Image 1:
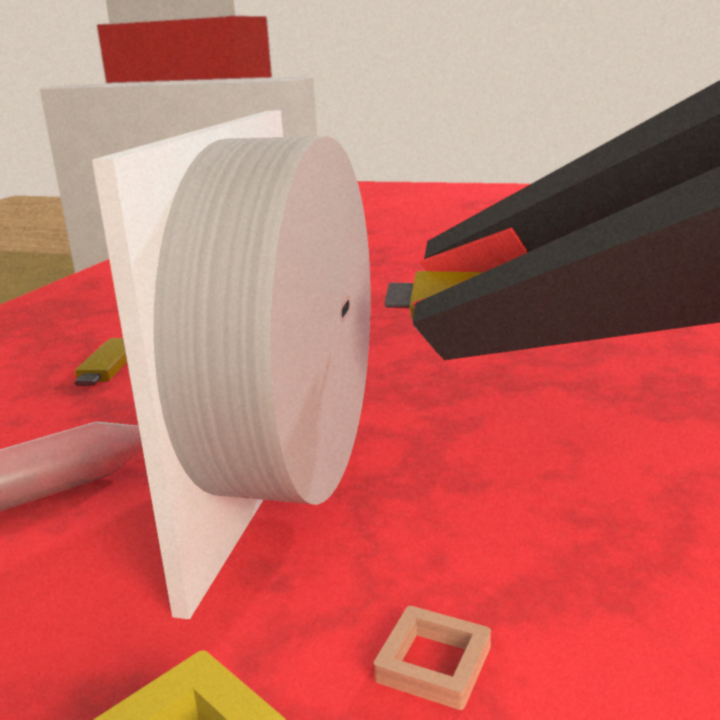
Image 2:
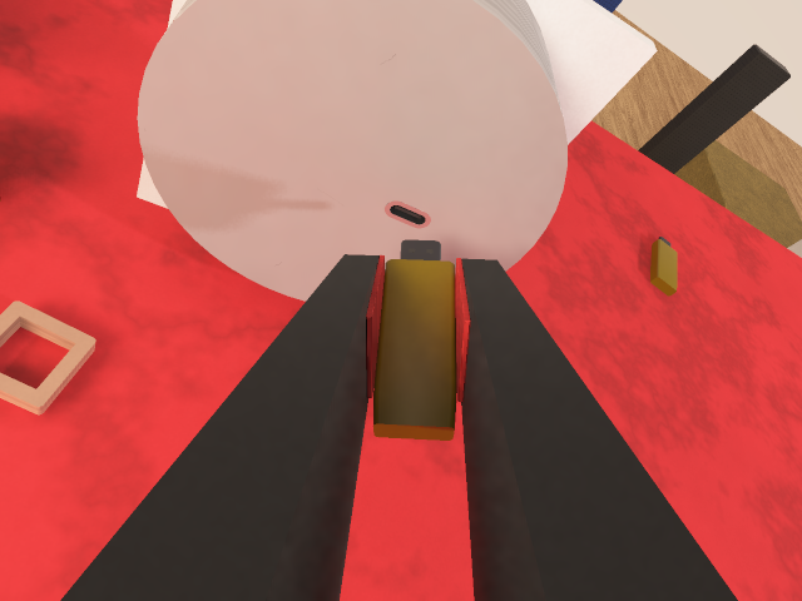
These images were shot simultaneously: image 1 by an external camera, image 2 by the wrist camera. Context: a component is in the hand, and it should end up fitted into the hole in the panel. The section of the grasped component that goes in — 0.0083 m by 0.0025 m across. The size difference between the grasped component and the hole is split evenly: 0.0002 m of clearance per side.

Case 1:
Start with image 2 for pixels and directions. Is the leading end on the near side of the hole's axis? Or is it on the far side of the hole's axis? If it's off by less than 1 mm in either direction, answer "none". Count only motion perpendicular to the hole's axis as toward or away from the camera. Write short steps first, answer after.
Image 2: leading end at (421, 243), hole at (407, 214)
Image 1: leading end at (387, 294), hole at (345, 308)
Let g be the gap along the axis, d the offset away from image 2's camera, and s the offset to the right in image 2
s ≈ 3.2 mm
In image 2 it looks 5.8 mm out along the axis: 0.68 g + 0.73 d - 0.01 s = 5.8
In image 1 it looks 10.8 mm out along the axis: 0.97 g + 0.18 d + 0.17 s = 10.8
Solving: g = 11.0 mm, d = -2.2 mm
Final answer: Near side
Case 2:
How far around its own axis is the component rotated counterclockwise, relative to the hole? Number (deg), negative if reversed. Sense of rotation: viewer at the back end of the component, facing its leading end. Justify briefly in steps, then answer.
Across its leading end, its midline runs from (401, 242) to (440, 244)
Matched to the hole, that would run from (403, 236) to (437, 250)
So it's rolled about 28° counterclockwise
Final answer: +28
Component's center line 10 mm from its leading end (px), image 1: (425, 295)
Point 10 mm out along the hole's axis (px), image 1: (382, 309)
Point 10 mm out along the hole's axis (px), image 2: (405, 247)
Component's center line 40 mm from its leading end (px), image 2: (414, 420)
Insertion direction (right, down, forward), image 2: [0.05, -0.79, 0.62]
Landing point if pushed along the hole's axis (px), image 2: (422, 207)
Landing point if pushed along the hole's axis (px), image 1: (346, 293)
